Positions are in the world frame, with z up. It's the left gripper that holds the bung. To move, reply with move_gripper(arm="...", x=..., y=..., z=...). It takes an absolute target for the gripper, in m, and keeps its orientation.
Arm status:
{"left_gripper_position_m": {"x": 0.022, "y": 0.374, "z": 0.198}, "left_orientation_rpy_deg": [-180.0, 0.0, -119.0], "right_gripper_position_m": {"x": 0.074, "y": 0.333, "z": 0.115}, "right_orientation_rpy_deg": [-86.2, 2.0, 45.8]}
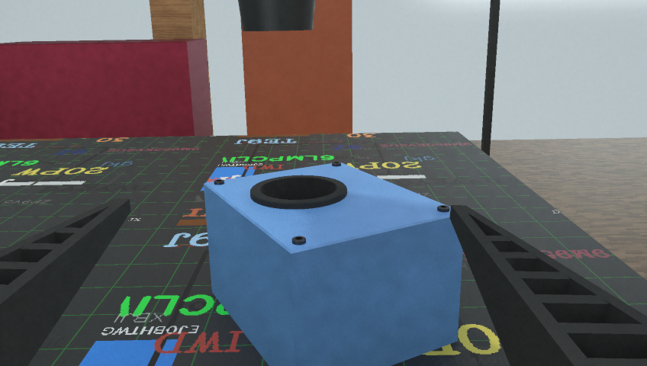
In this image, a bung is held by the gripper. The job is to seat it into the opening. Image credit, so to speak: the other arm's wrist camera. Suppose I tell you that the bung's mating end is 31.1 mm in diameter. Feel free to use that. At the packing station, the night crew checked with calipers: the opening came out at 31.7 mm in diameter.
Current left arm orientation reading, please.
[-180.0, 0.0, -119.0]

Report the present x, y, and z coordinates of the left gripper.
{"x": 0.022, "y": 0.374, "z": 0.198}
